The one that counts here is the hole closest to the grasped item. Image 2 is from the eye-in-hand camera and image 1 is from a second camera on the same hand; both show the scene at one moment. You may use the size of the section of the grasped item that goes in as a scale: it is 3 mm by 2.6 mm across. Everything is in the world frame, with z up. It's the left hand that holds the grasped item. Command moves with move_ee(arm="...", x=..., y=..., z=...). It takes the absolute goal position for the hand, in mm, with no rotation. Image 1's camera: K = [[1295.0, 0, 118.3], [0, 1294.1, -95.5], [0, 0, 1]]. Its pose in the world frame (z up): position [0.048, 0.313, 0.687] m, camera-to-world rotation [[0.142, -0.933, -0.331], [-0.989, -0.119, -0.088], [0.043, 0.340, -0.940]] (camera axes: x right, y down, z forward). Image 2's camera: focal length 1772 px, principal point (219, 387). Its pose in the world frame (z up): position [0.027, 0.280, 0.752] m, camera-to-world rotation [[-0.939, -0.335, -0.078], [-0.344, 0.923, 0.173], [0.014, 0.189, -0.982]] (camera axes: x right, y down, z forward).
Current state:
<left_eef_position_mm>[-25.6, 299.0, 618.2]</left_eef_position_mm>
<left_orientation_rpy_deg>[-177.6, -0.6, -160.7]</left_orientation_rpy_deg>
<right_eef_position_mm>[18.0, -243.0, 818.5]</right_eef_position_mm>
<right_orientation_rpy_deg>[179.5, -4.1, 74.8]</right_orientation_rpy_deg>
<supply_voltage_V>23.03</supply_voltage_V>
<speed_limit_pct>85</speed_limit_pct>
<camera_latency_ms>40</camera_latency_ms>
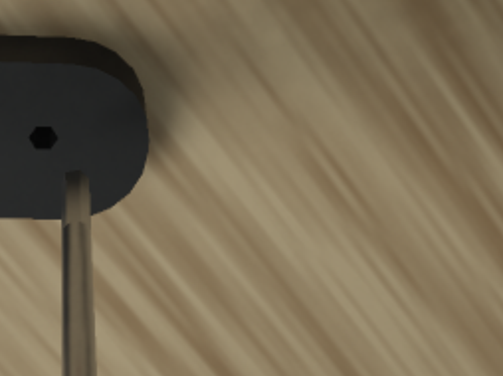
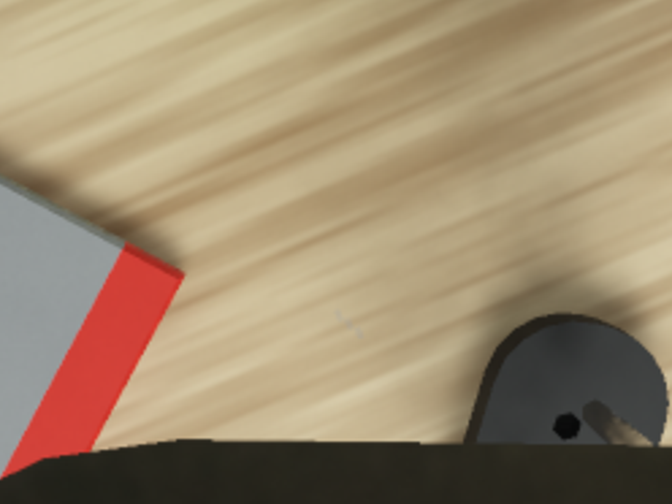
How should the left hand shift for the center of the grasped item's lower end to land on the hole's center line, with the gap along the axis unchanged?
move_ee(arm="left", x=-25.8, y=302.5, z=618.2)

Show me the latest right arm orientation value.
[179.5, -4.1, 74.8]
